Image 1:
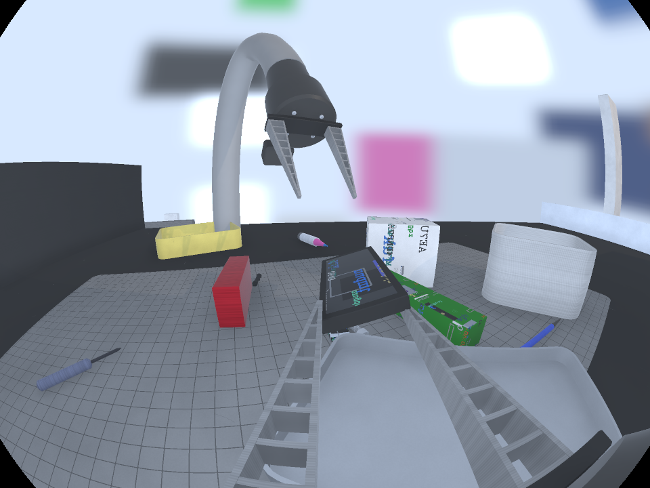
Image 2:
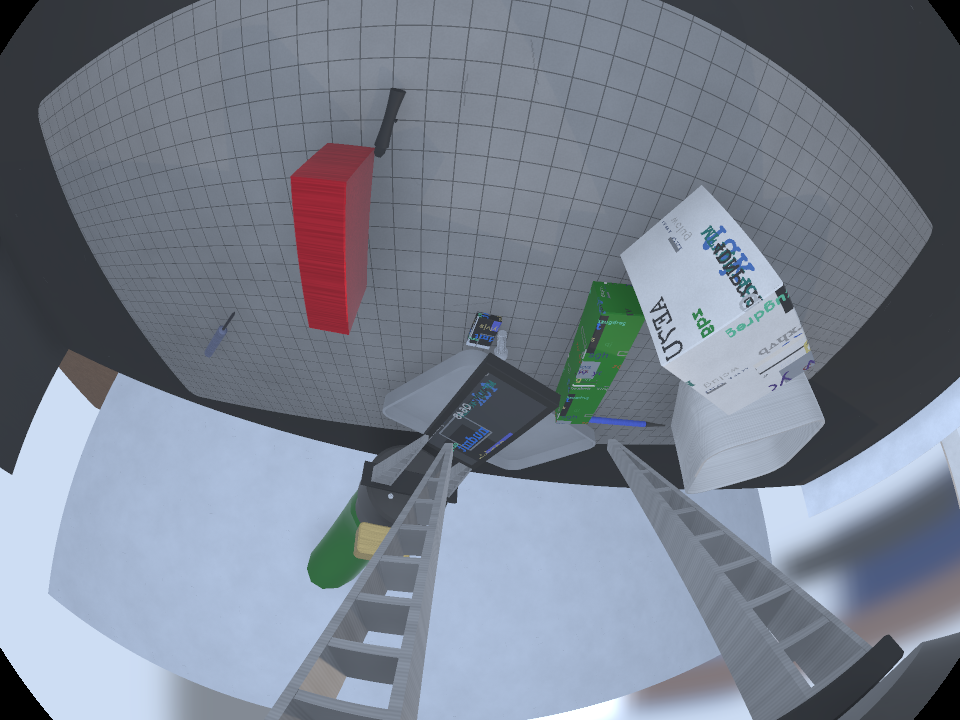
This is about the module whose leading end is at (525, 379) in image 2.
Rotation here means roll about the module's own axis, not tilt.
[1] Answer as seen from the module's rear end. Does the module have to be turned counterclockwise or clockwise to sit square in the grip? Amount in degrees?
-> clockwise, 17 degrees
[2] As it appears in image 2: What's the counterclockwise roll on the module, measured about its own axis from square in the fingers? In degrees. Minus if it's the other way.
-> -17
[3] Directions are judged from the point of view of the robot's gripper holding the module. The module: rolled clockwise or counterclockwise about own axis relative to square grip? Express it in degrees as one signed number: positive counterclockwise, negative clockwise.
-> 17
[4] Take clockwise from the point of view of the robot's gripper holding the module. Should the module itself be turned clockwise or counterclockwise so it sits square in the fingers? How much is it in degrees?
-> clockwise, 17 degrees
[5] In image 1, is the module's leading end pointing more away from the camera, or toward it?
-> away
